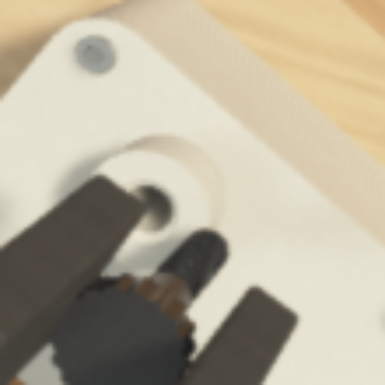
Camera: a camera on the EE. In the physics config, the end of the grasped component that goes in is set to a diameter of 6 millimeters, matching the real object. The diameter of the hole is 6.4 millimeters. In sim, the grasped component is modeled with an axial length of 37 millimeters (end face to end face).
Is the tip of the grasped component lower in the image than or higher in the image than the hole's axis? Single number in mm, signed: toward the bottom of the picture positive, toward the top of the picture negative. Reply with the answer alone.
5
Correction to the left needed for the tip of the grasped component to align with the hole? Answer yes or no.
yes
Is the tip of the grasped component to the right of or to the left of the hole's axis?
right
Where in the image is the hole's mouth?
[145, 211]
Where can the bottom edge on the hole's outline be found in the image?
[148, 235]
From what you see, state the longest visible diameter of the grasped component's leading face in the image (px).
46 px
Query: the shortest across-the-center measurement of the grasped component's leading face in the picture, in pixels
41 px
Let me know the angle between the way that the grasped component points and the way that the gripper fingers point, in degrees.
0 deg
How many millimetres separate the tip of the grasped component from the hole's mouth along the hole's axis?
2 mm
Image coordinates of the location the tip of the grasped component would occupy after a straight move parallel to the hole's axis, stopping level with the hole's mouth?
[210, 245]
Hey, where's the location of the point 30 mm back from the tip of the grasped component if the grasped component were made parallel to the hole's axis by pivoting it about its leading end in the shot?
[137, 329]
